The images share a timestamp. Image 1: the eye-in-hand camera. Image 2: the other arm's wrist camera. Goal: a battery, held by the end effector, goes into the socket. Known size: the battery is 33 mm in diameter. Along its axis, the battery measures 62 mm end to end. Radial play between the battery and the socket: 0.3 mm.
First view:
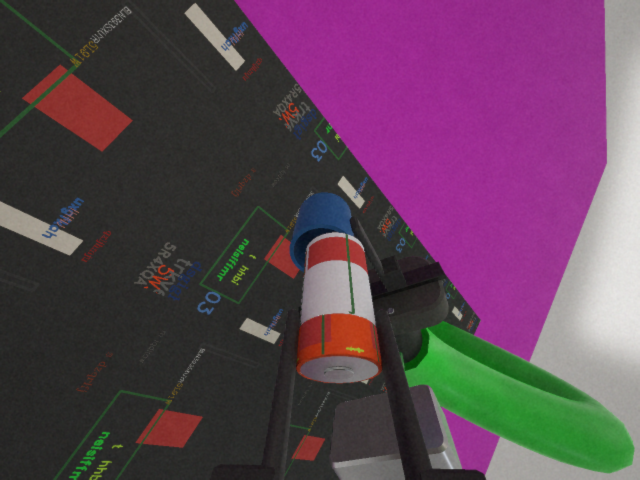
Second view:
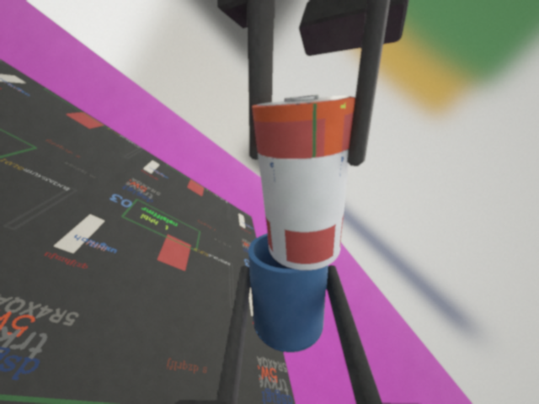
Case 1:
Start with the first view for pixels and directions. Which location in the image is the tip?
(334, 253)
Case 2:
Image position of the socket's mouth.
(322, 252)
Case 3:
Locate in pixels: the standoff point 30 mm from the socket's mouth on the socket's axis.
(319, 290)
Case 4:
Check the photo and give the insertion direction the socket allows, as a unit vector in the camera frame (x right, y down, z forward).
[0.05, -0.55, 0.83]
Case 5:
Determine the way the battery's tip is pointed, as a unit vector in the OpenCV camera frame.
[0.02, -0.70, 0.72]
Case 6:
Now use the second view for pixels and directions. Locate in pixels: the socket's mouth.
(287, 247)
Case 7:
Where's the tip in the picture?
(303, 243)
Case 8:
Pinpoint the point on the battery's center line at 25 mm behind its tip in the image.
(302, 196)
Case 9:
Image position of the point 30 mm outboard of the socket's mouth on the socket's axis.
(287, 187)
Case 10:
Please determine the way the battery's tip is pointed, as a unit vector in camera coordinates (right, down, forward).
[0.09, 0.88, 0.47]
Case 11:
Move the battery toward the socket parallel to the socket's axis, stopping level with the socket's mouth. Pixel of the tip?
(303, 249)
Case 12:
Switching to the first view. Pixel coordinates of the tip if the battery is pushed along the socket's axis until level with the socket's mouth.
(334, 250)
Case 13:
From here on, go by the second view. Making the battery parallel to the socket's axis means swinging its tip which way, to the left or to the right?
left
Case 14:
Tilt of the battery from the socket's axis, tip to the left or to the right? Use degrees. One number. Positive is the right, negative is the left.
+2
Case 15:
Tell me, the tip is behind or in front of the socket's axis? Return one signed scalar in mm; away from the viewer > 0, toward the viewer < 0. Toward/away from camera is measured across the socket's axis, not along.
-0.9
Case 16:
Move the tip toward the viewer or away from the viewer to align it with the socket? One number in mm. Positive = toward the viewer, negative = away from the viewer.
-0.9
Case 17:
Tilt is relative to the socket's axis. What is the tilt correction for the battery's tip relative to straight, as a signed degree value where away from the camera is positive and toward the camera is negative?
-10°
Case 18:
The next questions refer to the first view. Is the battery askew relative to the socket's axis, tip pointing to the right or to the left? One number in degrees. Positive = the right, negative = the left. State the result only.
-2
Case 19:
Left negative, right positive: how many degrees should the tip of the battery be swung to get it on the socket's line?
2°
